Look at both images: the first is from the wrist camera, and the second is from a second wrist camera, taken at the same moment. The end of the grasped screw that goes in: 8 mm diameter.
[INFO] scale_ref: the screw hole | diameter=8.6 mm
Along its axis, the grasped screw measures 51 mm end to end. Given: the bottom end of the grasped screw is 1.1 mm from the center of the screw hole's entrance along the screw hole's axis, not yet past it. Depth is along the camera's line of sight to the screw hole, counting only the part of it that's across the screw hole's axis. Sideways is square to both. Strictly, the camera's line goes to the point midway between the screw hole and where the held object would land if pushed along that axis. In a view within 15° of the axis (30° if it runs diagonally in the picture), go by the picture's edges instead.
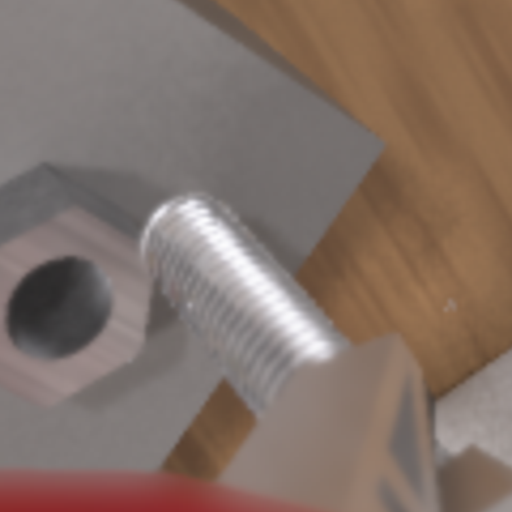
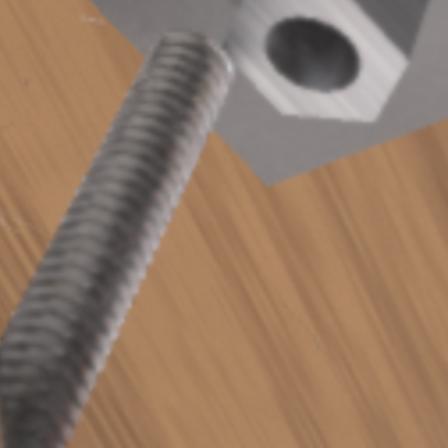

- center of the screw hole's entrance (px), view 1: [60, 308]
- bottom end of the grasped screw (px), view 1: [186, 237]
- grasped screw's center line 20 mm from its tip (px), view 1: [283, 355]
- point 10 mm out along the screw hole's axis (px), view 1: [97, 369]
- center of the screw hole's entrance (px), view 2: [312, 55]
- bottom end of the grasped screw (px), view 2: [193, 61]
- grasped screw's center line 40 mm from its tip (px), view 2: [11, 434]
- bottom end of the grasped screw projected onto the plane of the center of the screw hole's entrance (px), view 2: [197, 53]
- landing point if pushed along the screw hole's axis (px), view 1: [182, 231]
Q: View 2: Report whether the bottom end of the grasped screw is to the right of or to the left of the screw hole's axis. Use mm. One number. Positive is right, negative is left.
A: -9.2
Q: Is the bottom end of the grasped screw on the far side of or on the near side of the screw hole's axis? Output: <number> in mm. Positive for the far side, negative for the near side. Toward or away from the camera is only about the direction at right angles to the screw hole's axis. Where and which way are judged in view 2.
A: 5.9
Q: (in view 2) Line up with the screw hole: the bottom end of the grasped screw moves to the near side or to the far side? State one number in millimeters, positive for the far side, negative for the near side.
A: -5.9
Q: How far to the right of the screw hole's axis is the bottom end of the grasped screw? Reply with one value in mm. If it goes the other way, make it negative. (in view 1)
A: 10.9
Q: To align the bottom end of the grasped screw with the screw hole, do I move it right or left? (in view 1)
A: left
